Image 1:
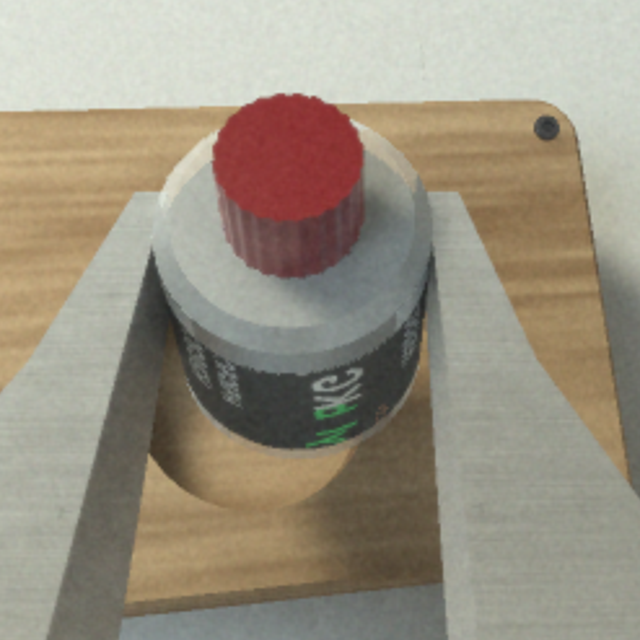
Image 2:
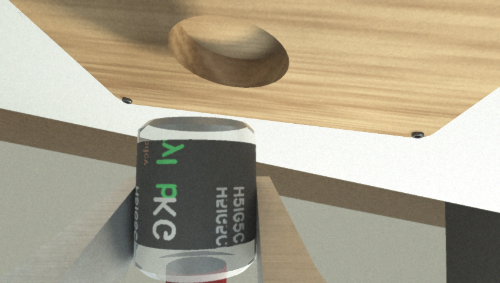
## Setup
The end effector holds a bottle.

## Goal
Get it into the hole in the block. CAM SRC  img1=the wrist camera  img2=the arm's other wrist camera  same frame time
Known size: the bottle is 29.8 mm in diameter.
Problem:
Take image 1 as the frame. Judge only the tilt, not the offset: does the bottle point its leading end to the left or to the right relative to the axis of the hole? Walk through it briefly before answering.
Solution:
Leading end at (302, 352)
30 mm back along its center line: (294, 238)
If it were straight, that would be at (340, 292)
The difference has a component of 45.9 px to the left
At about 9.23 px/mm, that's 45.9 / 9.23 = 5.0 mm
Its rear end leans asin(5.0 / 30) = 10° that way, so its leading end points to the right
Answer: Right
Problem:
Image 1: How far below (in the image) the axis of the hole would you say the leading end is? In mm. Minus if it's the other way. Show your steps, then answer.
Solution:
Leading end at (302, 352), hole at (254, 389)
Gap along the axis ≈ 20.2 mm
Pushed straight in, it lands at (283, 382)
Its miss has a component of 8.0 px toward the top of the picture
Scale that way ≈ 7.05 px/mm
Offset = 8.0 / 7.05 = 1.1 mm
Answer: -1.1
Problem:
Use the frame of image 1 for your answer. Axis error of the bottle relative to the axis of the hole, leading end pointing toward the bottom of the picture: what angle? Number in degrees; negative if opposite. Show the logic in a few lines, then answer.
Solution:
Leading end at (302, 352)
30 mm back along its center line: (294, 238)
If it were straight, that would be at (340, 292)
The difference has a component of 53.6 px toward the top of the picture
At about 8.94 px/mm, that's 53.6 / 8.94 = 6.0 mm
Its rear end leans asin(6.0 / 30) = 12° that way, so its leading end points toward the bottom of the picture
Answer: 12
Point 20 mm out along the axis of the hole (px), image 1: (269, 360)
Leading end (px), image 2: (198, 125)
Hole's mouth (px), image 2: (228, 58)
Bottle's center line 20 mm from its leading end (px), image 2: (197, 203)
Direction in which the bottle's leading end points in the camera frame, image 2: [0.00, -1.00, 0.09]
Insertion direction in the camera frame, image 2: [0.17, -0.94, 0.29]
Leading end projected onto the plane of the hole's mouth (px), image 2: (214, 58)
